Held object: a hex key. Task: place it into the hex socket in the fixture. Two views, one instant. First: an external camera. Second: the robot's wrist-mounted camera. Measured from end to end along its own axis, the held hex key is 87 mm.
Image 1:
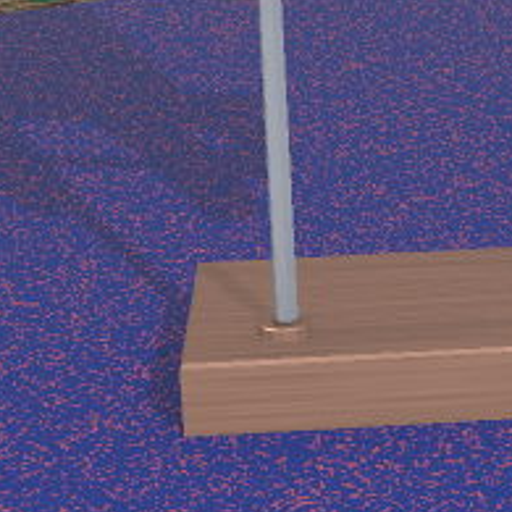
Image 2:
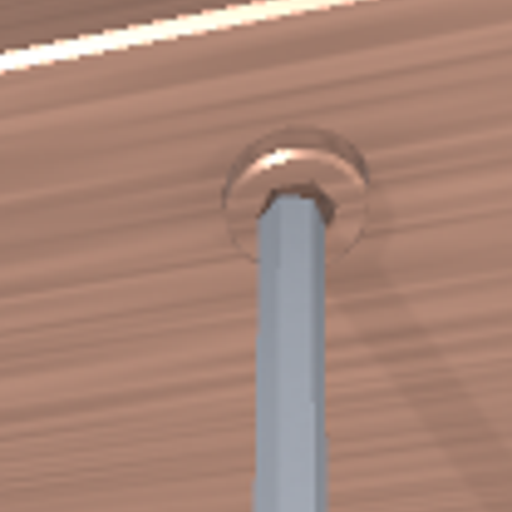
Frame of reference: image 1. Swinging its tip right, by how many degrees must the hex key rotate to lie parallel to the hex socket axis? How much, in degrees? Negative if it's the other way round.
0
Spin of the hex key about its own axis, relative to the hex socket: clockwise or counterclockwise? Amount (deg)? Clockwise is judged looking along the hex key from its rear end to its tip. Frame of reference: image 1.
17° clockwise
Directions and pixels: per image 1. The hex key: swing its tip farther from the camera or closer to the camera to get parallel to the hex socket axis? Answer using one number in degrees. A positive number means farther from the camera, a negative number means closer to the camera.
0
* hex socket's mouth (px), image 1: x=284, y=320
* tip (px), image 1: x=286, y=319
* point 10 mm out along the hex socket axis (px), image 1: x=282, y=268
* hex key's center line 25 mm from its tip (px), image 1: x=279, y=189
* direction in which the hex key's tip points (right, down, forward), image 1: [0.02, 0.97, 0.25]
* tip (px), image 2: x=291, y=219
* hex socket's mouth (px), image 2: x=297, y=216
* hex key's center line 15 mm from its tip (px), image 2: x=291, y=380
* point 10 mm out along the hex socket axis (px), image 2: x=296, y=321
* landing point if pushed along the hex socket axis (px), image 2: x=291, y=217
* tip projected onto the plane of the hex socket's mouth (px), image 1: x=286, y=320
